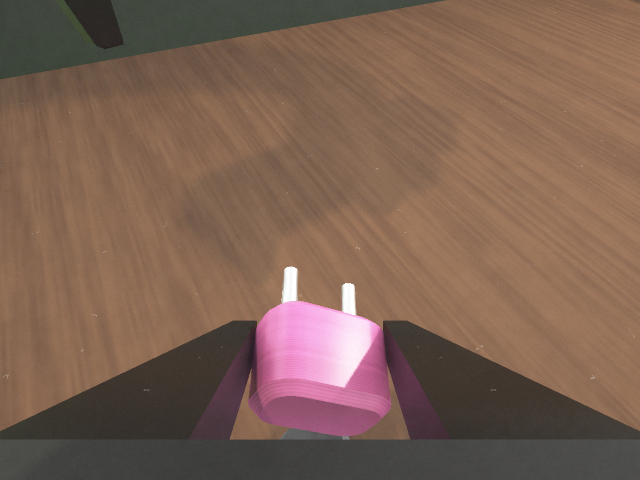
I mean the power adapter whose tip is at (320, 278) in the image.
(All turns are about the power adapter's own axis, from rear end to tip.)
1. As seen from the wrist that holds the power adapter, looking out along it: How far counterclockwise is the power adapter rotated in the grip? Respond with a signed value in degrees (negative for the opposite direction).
-25
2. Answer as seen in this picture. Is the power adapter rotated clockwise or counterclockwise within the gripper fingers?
clockwise
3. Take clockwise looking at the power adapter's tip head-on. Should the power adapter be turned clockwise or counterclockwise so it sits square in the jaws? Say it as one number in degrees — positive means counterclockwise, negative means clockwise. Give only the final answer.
-25
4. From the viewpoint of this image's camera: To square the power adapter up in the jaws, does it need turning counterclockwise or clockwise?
counterclockwise
